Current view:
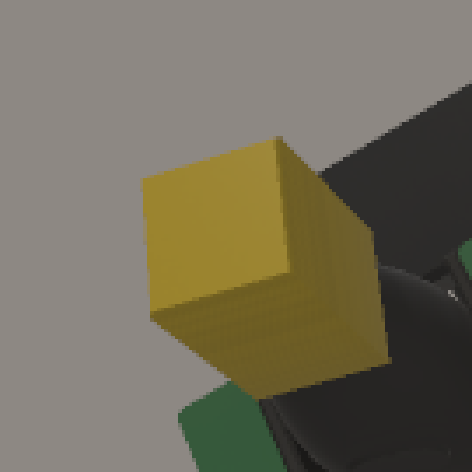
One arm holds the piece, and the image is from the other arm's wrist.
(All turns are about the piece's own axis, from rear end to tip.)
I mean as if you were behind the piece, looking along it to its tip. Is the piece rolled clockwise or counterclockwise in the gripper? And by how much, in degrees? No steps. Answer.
counterclockwise, 16°
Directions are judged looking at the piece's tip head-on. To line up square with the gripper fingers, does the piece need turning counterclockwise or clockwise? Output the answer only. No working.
counterclockwise
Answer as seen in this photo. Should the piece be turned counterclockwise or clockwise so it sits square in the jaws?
counterclockwise
